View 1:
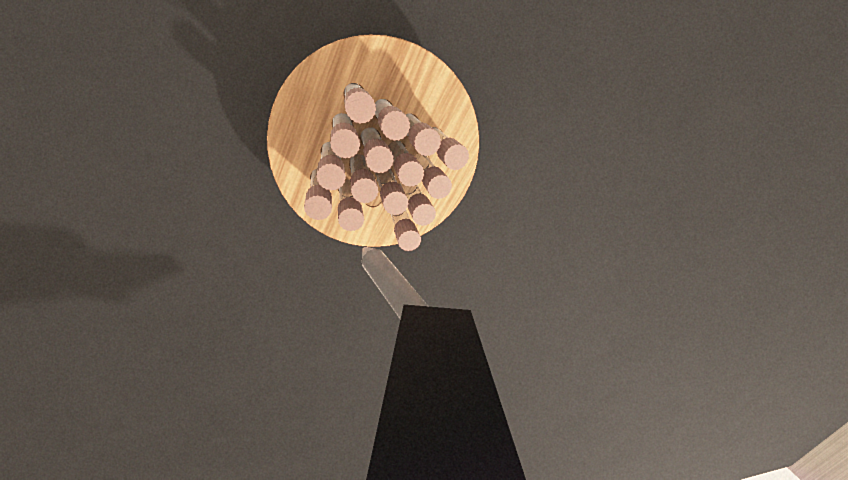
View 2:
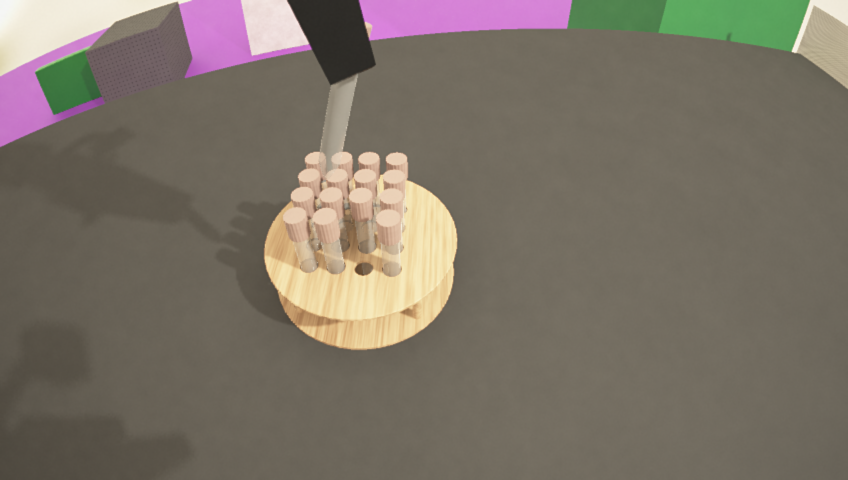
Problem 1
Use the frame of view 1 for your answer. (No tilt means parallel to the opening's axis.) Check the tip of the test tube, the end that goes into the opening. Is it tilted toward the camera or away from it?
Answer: Toward the camera

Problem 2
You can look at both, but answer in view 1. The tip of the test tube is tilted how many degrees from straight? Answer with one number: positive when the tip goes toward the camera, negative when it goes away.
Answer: +2.2°

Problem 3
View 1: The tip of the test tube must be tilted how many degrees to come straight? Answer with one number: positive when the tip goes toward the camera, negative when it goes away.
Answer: -2.2°

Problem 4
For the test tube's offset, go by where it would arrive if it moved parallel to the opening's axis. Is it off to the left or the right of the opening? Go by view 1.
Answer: left

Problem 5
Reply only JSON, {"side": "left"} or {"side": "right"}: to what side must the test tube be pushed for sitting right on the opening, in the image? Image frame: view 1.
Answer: {"side": "right"}

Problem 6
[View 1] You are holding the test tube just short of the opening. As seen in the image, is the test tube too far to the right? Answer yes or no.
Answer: No

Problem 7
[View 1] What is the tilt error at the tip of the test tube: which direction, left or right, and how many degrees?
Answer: Left, 16.2°

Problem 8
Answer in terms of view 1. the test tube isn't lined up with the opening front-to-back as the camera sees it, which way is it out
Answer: forward, toward the camera
